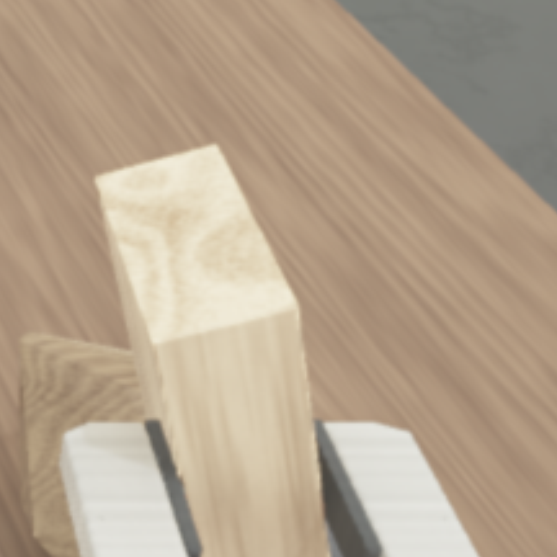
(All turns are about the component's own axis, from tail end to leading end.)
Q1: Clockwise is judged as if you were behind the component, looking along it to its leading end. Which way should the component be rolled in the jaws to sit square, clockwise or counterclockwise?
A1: Clockwise
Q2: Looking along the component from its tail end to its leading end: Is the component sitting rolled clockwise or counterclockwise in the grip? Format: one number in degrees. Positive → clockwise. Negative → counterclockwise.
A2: -18
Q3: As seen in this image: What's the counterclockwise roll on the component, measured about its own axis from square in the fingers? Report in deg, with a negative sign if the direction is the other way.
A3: +18
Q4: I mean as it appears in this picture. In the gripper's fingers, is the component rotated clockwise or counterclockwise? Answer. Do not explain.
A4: Counterclockwise
